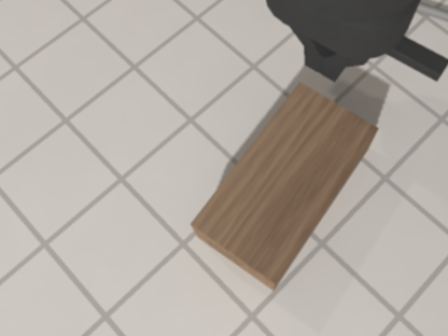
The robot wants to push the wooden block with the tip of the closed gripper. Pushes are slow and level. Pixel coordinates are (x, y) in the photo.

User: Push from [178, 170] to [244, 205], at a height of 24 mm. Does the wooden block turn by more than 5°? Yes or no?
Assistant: Yes
